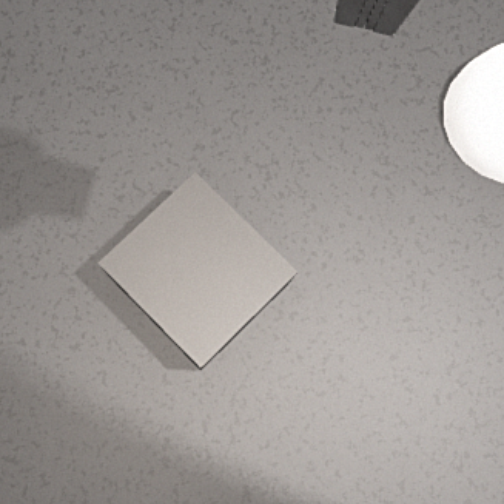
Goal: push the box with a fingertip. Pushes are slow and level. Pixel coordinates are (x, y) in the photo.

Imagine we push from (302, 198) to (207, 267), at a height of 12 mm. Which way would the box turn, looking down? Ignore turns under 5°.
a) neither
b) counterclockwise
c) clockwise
a
